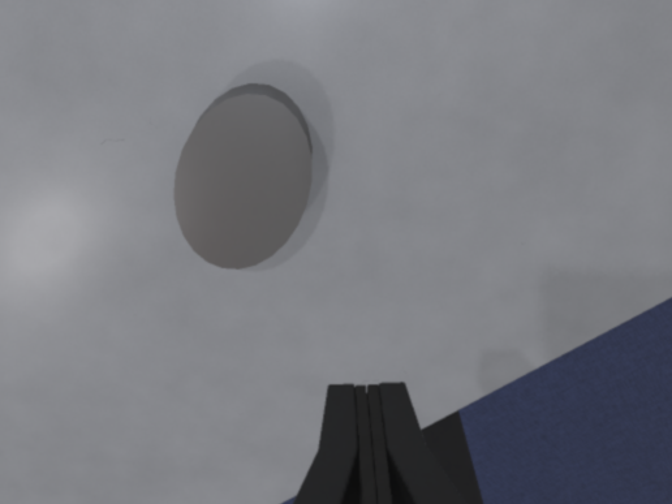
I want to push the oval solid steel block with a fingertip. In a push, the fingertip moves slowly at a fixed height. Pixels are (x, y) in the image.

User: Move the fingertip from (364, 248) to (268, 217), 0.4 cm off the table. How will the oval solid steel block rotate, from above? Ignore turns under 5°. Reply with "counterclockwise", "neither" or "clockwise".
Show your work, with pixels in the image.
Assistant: In the image, it goes mostly left.
The center of mass is at (244, 181).
The push's line passes below the center of mass.
Pushing left, below the center of mass, turns it clockwise.
Answer: clockwise
